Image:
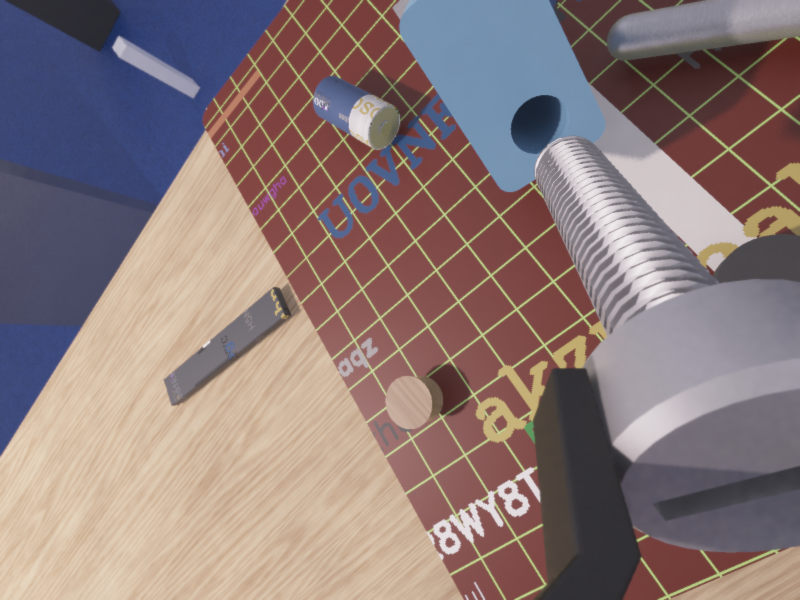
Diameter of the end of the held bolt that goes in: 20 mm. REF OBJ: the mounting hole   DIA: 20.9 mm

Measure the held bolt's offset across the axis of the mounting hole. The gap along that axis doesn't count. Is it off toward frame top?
No
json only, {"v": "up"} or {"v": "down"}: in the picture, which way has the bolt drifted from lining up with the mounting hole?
{"v": "down"}
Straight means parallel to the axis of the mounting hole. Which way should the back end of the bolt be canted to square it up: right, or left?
It should be canted right.
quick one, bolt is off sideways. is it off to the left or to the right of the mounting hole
to the right
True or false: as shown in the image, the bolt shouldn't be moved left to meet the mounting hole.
False
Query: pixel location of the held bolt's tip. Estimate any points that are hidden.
(566, 166)
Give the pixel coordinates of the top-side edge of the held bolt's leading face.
(572, 136)
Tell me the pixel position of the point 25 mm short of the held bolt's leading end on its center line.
(587, 199)
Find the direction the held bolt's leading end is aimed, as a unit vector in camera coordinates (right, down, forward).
[0.08, -0.59, 0.80]
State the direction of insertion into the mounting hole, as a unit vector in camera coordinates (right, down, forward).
[0.04, -0.59, 0.81]
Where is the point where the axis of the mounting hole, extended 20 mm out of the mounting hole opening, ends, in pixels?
(552, 142)
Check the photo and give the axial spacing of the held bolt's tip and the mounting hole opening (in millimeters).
33
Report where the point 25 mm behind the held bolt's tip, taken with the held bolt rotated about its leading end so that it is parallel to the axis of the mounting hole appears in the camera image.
(590, 199)
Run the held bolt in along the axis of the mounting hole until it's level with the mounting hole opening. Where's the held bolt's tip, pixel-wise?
(542, 135)
